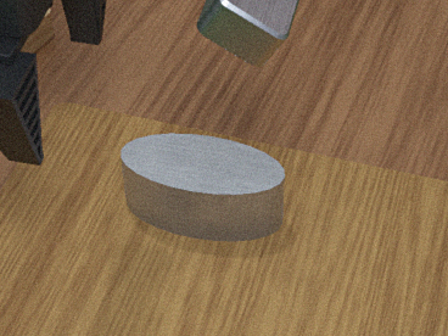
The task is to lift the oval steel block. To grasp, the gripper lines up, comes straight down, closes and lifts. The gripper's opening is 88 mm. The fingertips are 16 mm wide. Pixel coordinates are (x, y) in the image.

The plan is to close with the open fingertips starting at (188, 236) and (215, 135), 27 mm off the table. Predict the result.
It's held firmly, and lifts cleanly.
